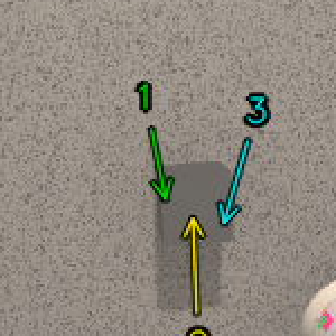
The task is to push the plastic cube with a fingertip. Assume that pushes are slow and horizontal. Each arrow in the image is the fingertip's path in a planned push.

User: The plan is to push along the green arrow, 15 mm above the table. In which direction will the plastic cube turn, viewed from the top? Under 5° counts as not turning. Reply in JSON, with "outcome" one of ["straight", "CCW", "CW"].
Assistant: {"outcome": "CCW"}

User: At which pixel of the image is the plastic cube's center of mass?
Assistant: [193, 201]

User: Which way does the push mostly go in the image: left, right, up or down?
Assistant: down
